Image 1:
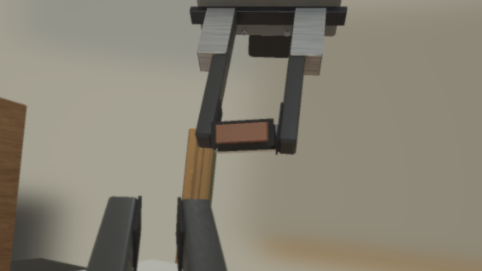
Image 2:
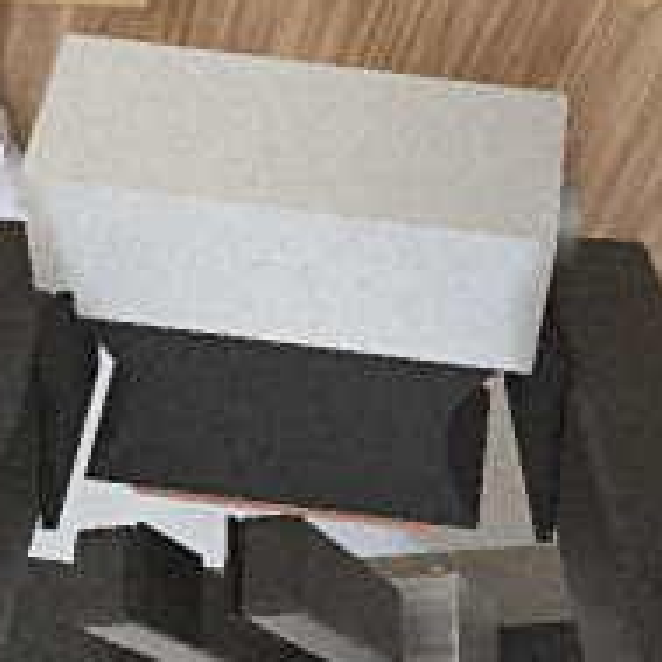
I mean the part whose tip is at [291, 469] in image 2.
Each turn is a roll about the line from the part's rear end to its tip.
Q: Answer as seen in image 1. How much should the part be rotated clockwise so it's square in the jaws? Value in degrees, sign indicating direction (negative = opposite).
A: 7
